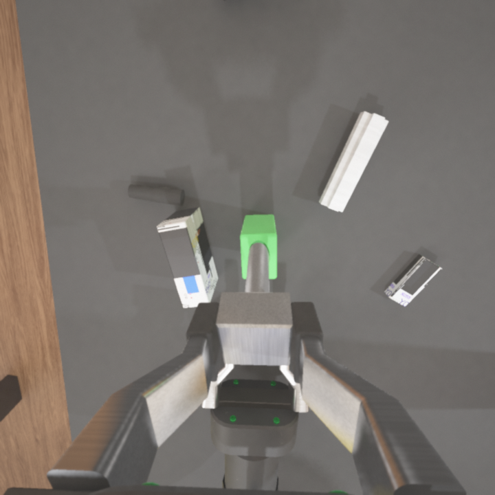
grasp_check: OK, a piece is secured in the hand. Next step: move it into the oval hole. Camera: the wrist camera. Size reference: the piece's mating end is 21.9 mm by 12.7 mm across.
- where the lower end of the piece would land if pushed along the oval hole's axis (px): (258, 250)
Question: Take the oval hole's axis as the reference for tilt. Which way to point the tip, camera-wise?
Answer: Away from the camera.
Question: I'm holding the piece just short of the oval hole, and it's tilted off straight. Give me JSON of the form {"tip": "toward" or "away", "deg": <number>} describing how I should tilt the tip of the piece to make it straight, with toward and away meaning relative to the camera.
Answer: {"tip": "away", "deg": 17}
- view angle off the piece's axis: 40°
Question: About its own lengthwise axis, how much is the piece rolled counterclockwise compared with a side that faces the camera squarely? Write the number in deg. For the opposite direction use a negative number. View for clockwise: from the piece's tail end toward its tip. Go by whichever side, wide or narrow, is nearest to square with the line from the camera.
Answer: +3
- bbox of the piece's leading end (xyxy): [248, 242, 268, 269]
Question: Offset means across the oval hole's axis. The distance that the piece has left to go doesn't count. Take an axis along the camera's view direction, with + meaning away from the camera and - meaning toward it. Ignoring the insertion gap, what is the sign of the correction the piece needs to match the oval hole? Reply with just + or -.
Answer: +
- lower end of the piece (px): (258, 256)
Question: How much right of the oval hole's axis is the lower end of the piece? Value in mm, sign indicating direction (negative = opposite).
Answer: -0.2
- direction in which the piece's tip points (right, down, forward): [0.06, -0.62, 0.78]
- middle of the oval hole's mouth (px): (258, 257)
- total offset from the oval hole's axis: 5.0 mm
